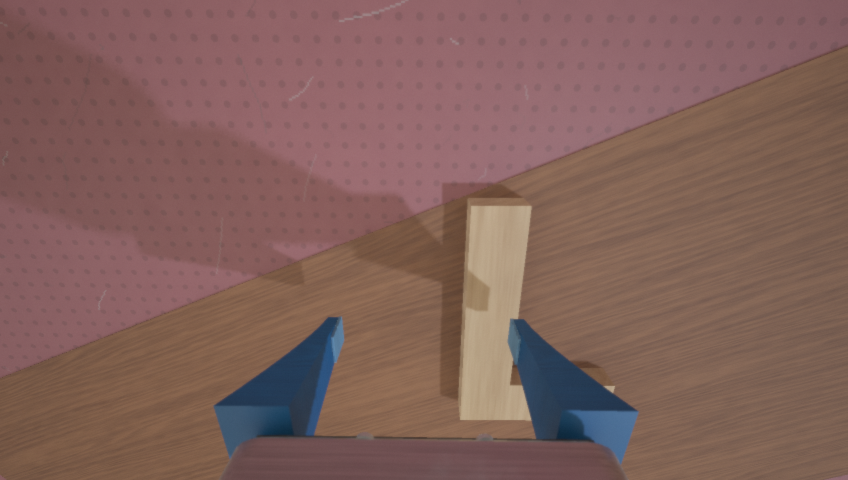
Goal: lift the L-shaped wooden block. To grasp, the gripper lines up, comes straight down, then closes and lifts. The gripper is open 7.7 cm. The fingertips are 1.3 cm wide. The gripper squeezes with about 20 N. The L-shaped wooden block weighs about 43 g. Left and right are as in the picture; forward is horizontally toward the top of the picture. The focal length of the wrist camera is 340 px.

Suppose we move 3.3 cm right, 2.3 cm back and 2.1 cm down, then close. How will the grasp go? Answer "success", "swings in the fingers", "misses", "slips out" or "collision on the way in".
success

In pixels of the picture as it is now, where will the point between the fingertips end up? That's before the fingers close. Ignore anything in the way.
(486, 341)
